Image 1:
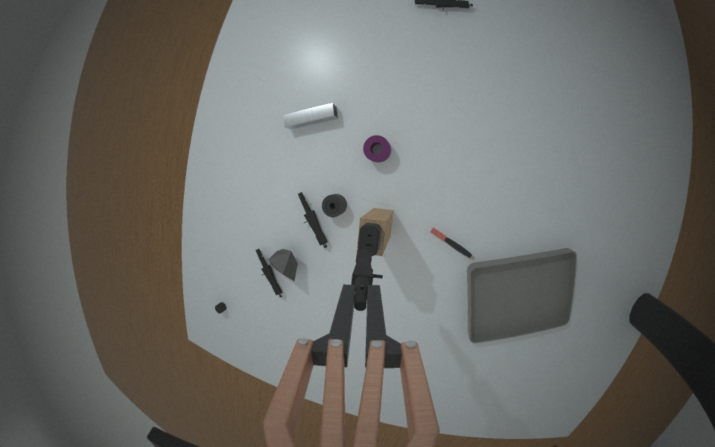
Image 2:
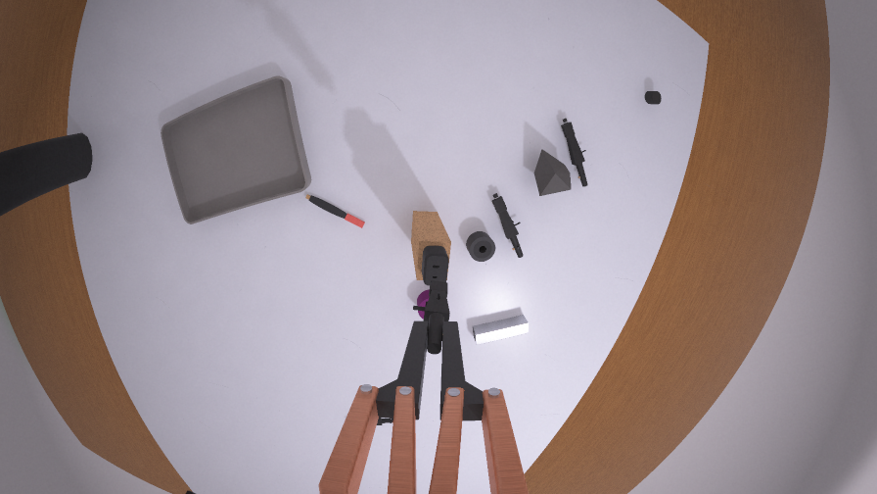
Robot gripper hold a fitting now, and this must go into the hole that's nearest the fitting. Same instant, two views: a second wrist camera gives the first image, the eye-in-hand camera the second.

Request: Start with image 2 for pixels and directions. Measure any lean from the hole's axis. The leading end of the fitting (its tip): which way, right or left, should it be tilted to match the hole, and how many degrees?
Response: Left, 7°
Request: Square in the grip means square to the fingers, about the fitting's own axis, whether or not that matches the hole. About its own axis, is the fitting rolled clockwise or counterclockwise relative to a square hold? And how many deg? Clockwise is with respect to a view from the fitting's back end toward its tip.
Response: Unclear from this view: somewhere between 32° clockwise and 8° counterclockwise. A closer look or another angle would help.
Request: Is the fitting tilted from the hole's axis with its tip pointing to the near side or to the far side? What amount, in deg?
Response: Far side, 9°
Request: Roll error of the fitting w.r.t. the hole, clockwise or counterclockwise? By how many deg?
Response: Unclear from this view: somewhere between 20° clockwise and 20° counterclockwise. I'd look again from closer, or from another side.
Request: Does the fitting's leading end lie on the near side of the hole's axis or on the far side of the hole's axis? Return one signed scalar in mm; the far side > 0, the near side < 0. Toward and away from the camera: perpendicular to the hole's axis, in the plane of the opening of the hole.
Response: 1.0
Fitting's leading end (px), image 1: (364, 250)
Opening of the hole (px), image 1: (368, 245)
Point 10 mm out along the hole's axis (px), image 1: (366, 247)
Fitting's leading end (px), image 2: (439, 282)
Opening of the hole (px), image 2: (435, 266)
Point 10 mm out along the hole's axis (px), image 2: (437, 272)
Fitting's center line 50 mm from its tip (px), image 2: (436, 313)
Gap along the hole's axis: 24.0 mm
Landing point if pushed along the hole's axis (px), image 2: (435, 267)
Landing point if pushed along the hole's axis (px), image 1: (369, 244)
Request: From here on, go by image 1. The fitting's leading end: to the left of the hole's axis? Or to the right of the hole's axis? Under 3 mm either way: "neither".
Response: neither
